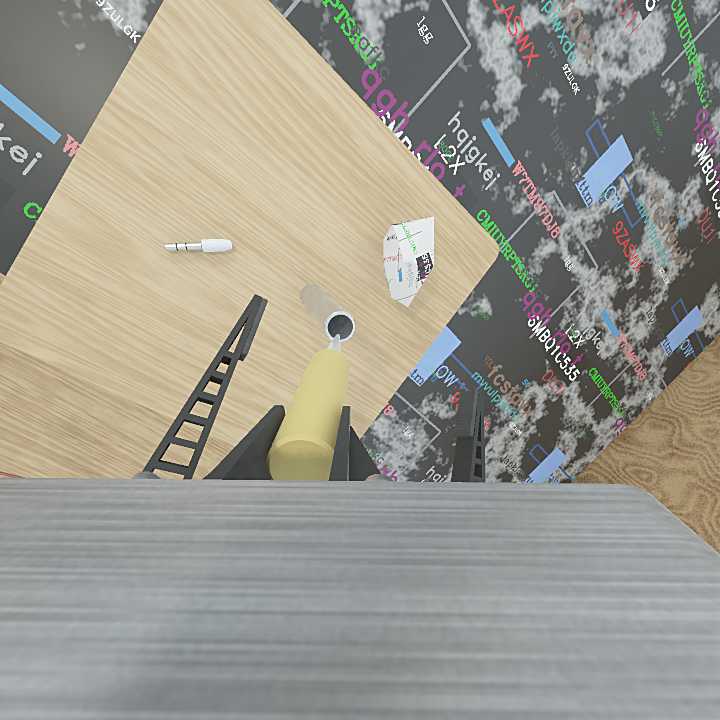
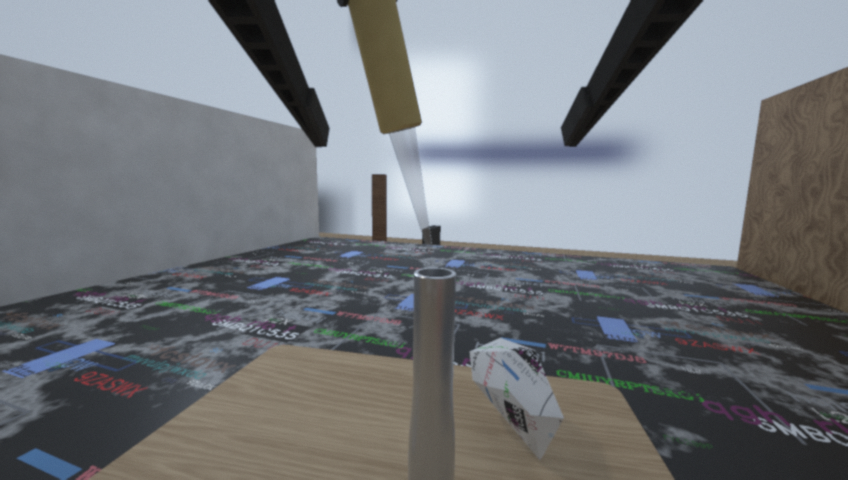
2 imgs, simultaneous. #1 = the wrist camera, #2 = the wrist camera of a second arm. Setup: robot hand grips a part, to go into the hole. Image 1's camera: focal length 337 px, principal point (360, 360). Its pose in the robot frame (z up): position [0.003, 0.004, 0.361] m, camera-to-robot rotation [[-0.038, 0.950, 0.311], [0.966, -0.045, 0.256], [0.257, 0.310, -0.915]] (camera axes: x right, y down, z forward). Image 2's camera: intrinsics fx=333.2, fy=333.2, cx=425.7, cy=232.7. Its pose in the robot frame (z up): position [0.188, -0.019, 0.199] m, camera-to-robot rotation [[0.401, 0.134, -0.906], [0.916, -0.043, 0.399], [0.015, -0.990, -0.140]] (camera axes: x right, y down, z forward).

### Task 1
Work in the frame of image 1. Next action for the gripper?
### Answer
Swing the part's tail end 15 deg right, pivoting on its tip. Shift the part 3.8 mm right and 2.6 mm toward the top of the picture. Then slide it straight in.
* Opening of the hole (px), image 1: (340, 327)
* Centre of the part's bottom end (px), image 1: (337, 335)
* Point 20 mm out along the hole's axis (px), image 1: (347, 335)
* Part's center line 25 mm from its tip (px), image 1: (334, 348)
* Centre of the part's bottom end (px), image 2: (430, 252)
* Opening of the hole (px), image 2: (434, 272)
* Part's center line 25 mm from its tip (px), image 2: (418, 199)
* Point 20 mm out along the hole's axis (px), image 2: (435, 230)
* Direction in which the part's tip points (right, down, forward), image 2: [0.22, 0.94, 0.26]
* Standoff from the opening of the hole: 10.4 mm
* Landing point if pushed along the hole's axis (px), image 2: (430, 274)
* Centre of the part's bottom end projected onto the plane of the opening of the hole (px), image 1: (334, 331)

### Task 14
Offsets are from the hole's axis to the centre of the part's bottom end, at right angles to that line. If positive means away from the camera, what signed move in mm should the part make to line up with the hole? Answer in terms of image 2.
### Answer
+4.0 mm

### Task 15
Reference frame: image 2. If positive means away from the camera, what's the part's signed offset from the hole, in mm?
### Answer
-4.0 mm

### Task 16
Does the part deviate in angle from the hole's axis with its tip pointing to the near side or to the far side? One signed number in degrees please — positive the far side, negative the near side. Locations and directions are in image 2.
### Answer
7

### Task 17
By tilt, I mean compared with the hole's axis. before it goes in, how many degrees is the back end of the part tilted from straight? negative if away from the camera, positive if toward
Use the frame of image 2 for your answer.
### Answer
+7°

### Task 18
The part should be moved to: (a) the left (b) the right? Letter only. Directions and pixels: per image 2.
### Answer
b

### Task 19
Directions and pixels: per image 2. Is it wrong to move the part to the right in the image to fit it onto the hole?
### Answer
No
